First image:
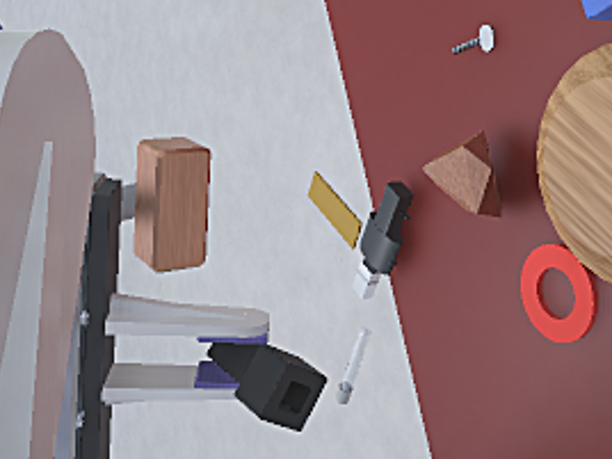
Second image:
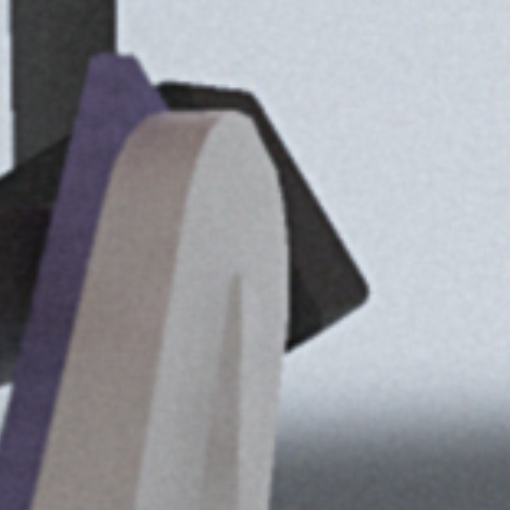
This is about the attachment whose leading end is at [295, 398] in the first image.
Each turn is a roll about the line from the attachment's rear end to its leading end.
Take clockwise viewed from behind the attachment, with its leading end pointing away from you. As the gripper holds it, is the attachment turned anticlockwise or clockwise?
anticlockwise

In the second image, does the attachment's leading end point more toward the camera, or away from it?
away

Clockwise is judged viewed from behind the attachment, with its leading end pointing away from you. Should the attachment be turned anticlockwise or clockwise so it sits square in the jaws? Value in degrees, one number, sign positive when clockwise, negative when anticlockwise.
+30

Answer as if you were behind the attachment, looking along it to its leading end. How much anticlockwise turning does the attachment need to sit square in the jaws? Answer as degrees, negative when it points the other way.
-30
